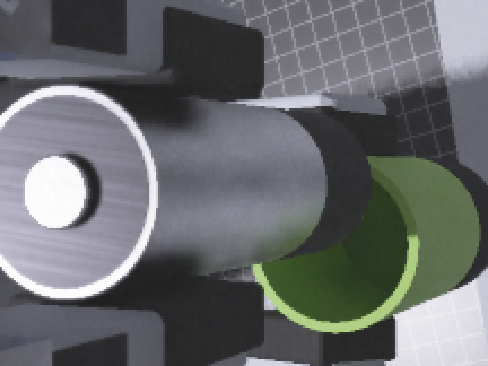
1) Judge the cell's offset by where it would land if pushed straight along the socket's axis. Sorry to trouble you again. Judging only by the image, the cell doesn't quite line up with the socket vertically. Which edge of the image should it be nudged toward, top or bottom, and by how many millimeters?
Bottom, 9.5 mm
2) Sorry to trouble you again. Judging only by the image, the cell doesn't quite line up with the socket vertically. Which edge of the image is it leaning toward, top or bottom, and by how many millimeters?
Top, 9.5 mm
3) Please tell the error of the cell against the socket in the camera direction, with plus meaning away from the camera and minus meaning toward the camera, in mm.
+2.7 mm
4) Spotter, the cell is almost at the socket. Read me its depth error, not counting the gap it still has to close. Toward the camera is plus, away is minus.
-2.7 mm
